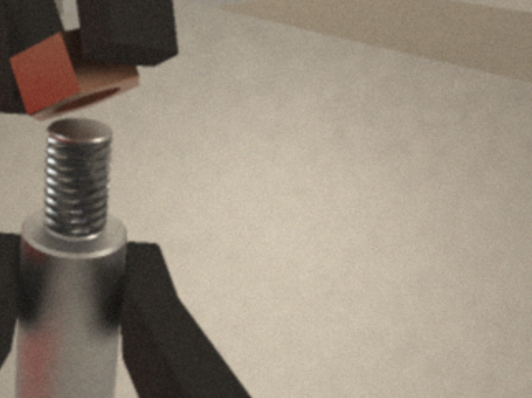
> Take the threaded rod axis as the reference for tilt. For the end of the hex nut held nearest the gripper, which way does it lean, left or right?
left
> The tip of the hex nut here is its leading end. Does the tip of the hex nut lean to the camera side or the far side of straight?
It leans to the camera side, by 26°.
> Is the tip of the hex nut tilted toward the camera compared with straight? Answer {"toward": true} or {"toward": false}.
{"toward": true}
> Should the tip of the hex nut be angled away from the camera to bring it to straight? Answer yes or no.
yes
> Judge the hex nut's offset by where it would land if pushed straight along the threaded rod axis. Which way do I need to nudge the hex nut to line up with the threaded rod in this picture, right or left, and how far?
Left, 0.8 mm
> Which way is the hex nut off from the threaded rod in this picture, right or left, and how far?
Right, 0.8 mm
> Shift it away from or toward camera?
Away
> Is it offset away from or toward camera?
Toward
